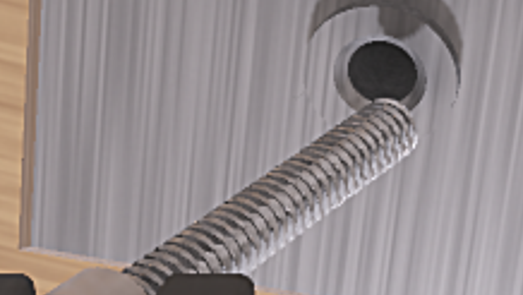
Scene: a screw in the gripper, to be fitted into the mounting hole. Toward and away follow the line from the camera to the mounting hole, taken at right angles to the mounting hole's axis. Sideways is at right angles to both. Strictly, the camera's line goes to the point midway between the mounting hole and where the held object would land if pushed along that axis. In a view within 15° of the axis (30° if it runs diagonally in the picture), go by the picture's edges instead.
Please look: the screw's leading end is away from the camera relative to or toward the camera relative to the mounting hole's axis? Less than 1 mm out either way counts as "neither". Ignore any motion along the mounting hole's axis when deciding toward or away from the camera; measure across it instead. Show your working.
Tip at (392, 126), mounting hole at (379, 77)
Gap along the axis ≈ 5.1 mm
Pushed straight in, it lands at (404, 102)
Its miss has a component of 12.0 px away from the camera
Scale that way ≈ 9.4 px/mm
Offset = 12.0 / 9.4 = 1.3 mm
Final answer: away
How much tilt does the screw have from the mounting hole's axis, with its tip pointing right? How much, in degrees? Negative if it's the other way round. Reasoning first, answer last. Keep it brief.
Tip at (392, 126)
20 mm back along its center line: (256, 223)
If it were straight, that would be at (339, 235)
The difference has a component of 80.4 px left
At about 12.4 px/mm, that's 80.4 / 12.4 = 6.5 mm
Its rear end leans asin(6.5 / 20) = 19° that way, so its tip points right
Final answer: 19
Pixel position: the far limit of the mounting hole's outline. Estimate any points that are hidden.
(365, 105)
